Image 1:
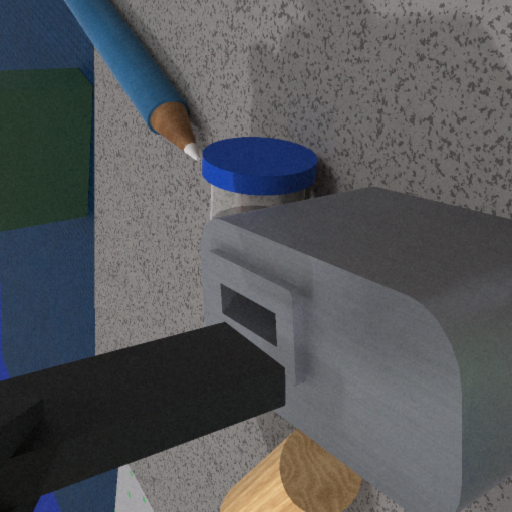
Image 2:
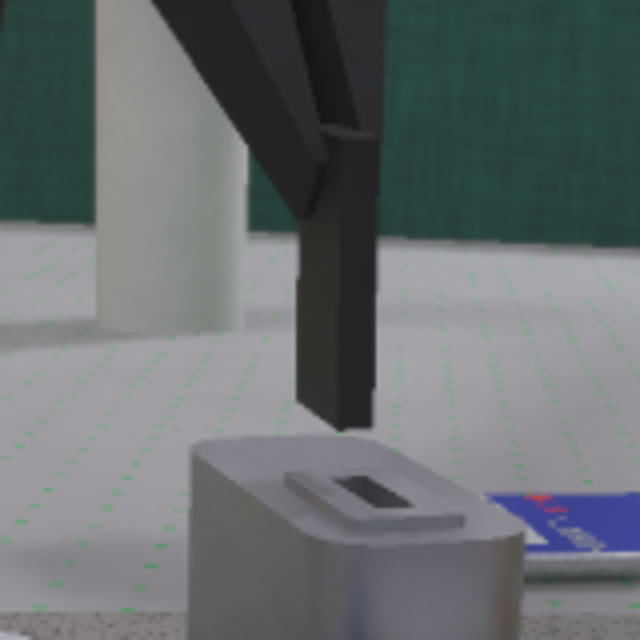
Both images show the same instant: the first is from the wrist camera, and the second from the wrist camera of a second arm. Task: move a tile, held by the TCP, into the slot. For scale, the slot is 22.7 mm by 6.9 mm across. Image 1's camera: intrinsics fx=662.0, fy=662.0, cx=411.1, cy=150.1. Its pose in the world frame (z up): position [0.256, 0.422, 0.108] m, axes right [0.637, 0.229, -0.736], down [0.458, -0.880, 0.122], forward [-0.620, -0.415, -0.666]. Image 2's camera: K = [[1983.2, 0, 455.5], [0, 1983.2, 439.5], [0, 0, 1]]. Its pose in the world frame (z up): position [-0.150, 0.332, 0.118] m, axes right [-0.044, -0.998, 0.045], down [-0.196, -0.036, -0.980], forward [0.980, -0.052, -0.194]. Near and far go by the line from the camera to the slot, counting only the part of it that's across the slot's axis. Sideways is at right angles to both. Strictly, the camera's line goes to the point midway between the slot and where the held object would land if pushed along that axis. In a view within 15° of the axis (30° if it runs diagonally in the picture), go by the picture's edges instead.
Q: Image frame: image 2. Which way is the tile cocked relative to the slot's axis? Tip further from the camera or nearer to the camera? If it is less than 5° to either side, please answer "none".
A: none
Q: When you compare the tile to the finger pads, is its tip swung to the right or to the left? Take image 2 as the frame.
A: Right
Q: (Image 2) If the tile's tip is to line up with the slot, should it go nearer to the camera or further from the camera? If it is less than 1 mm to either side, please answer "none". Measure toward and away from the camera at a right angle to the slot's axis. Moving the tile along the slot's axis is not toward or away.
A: Nearer
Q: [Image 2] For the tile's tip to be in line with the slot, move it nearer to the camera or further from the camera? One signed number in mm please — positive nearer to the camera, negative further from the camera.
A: +17.8
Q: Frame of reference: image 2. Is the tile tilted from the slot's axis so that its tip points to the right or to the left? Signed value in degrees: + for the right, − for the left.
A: +1
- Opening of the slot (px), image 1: [247, 313]
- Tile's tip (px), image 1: [253, 360]
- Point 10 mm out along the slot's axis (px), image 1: [200, 328]
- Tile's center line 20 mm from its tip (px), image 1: [135, 397]
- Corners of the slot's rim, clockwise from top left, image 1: [220, 283], [275, 313], [277, 347], [222, 313]
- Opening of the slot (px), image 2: [371, 491]
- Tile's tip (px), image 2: [333, 415]
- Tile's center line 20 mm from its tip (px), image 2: [335, 299]
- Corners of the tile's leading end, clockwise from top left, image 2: [295, 401], [331, 399], [374, 429], [336, 431]
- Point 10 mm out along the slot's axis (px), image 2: [374, 431]
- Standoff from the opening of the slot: 9.1 mm
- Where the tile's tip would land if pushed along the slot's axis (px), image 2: [332, 467]
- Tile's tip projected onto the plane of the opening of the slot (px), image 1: [298, 343]
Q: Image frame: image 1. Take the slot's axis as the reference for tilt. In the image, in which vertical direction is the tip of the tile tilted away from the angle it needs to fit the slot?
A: Down
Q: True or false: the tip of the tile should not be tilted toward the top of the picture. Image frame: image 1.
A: False
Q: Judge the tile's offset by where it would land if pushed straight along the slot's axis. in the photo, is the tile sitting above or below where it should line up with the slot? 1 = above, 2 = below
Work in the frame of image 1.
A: 2
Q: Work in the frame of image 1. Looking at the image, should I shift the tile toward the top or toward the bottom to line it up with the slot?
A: Shift it toward the top of the image.
